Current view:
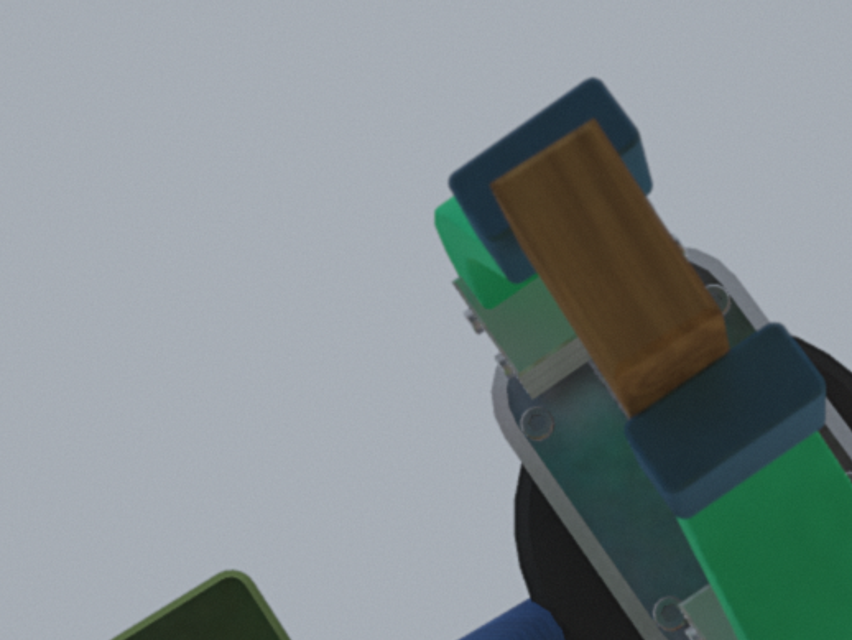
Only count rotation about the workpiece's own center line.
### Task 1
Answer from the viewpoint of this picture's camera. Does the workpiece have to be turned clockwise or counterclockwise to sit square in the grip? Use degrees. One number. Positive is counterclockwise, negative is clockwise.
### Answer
3
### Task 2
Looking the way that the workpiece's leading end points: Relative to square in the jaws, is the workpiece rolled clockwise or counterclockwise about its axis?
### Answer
Counterclockwise
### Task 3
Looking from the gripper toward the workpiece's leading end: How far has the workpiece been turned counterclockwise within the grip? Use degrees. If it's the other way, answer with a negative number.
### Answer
3
